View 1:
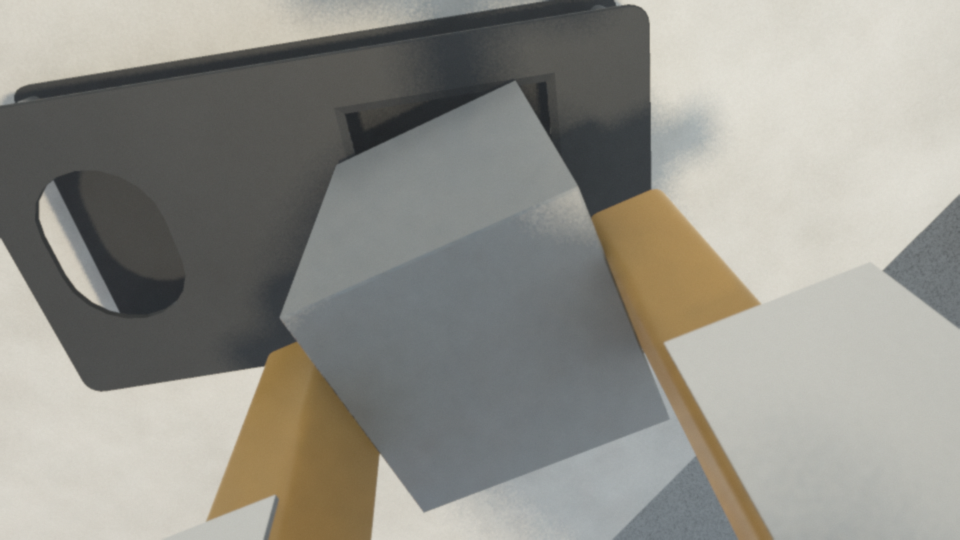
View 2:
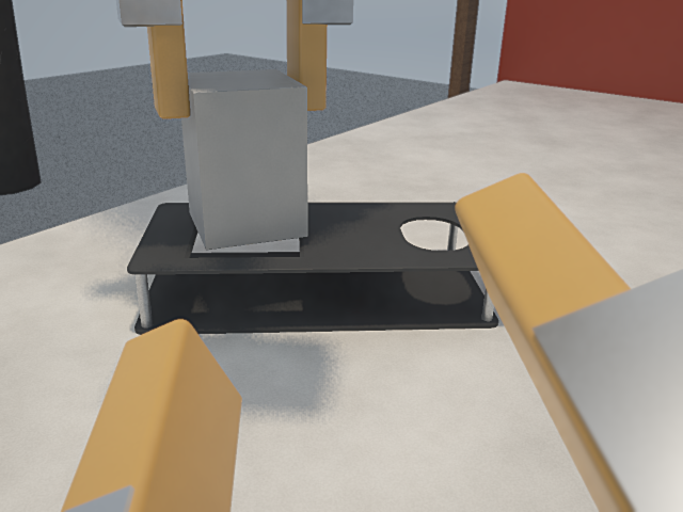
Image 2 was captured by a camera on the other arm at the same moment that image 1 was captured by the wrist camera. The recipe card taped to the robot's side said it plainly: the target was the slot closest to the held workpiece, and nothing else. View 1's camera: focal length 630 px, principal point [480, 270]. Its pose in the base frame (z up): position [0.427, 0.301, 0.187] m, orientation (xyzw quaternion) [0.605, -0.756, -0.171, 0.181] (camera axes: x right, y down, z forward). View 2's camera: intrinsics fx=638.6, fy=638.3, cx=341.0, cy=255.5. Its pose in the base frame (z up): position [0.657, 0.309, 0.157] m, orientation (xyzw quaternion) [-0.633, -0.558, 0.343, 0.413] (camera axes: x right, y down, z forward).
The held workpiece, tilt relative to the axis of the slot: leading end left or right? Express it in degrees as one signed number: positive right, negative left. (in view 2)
0.5

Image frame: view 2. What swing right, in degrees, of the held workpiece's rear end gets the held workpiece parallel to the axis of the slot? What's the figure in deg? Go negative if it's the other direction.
0.5

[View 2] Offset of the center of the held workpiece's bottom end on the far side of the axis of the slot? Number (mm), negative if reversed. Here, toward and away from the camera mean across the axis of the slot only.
2

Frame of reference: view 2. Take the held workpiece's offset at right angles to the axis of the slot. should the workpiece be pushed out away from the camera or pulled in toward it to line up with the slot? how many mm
pulled in toward the camera, 2 mm

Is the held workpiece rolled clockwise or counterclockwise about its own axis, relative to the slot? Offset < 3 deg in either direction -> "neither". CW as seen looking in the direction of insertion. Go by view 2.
counterclockwise

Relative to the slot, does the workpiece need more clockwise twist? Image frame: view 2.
Yes.

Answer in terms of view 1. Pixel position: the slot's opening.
[461, 193]

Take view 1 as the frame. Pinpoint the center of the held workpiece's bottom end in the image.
[465, 206]

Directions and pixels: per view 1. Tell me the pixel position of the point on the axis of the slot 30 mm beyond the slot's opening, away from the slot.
[467, 244]

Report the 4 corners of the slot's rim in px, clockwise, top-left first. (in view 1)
[344, 114], [547, 82], [563, 261], [387, 289]

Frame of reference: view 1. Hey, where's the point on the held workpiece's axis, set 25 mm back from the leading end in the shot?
[472, 249]

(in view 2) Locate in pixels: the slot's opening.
[247, 233]

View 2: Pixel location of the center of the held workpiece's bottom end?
[246, 224]

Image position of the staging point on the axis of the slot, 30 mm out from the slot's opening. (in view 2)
[245, 175]

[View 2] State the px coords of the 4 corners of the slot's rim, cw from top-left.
[201, 215], [297, 215], [300, 254], [189, 256]

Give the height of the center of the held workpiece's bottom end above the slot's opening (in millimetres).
4

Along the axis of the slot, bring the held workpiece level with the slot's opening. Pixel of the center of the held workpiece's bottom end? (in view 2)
[246, 232]

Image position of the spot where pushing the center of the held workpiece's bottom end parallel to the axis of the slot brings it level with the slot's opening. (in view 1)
[464, 200]
